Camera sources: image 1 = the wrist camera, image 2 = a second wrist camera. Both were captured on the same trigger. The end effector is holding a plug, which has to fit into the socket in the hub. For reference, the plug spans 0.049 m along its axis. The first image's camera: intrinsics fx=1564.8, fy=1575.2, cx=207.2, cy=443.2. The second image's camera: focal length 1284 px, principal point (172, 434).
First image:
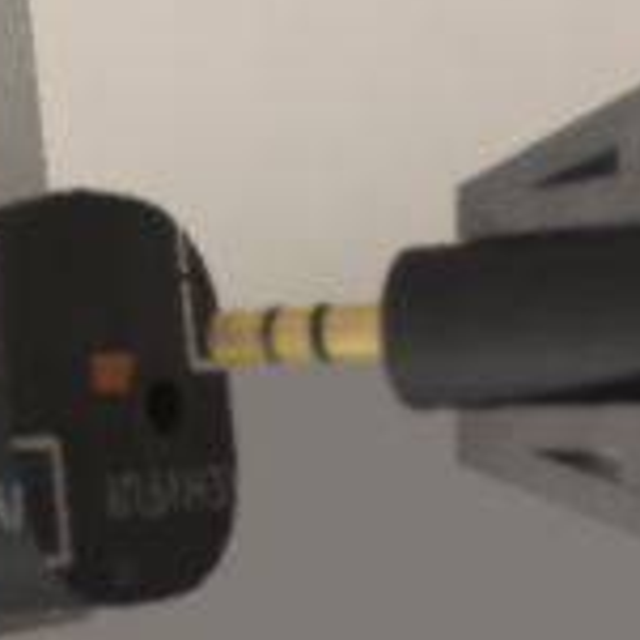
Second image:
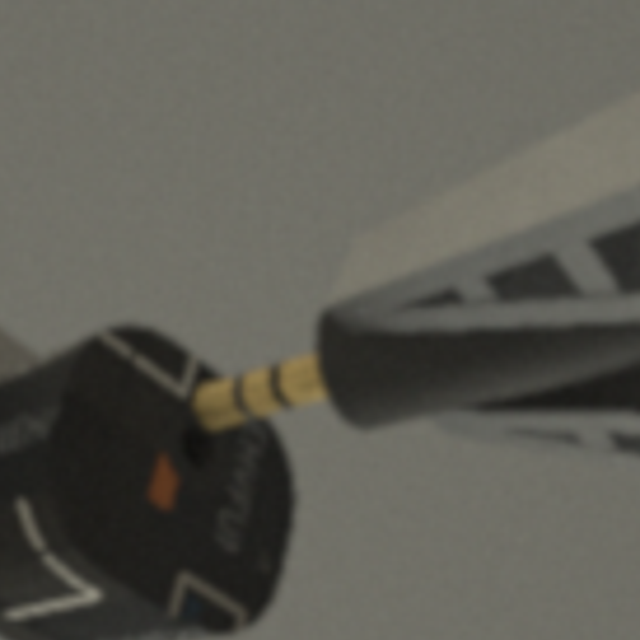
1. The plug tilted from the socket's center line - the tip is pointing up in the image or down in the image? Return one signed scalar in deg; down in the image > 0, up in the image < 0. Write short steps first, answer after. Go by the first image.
Tip at (218, 337)
20 mm back along its center line: (512, 324)
If it were straight, that would be at (504, 285)
The difference has a component of 39.6 px down in the image
At about 17.89 px/mm, that's 39.6 / 17.89 = 2.2 mm
Its back end leans asin(2.2 / 20) = 6° that way, so its tip points up in the image
Answer: -6
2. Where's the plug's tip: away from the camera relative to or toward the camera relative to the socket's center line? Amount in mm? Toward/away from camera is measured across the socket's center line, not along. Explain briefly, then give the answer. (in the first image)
The first image: tip at (218, 337), socket at (164, 406)
The second image: tip at (204, 408), socket at (197, 446)
Let g be the gap along the axis, d the offset away from the first image's camera, and s the offset downward in the first image
s ≈ -3.8 mm
In the first image it looks 4.0 mm out along the axis: 0.79 g + 0.61 d + 0.01 s = 4.0
In the second image it looks -2.7 mm across the axis (down is positive): -0.8 d + 0.6 s = -2.7
Solving: g = 4.7 mm, d = 0.5 mm
Answer: Away, 0.5 mm
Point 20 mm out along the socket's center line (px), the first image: (436, 365)
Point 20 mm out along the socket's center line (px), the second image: (386, 385)
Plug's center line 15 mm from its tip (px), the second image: (364, 362)
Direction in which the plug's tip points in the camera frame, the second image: [-0.75, 0.20, 0.63]
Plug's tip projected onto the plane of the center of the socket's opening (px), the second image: (165, 421)
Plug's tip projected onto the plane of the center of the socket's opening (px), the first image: (160, 348)
